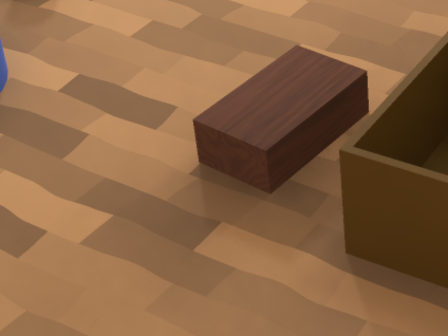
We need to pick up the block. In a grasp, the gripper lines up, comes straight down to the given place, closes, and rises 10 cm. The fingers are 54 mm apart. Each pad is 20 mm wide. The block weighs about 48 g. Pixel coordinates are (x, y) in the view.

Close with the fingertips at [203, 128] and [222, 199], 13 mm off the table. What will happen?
A finger hits the block on the way in.
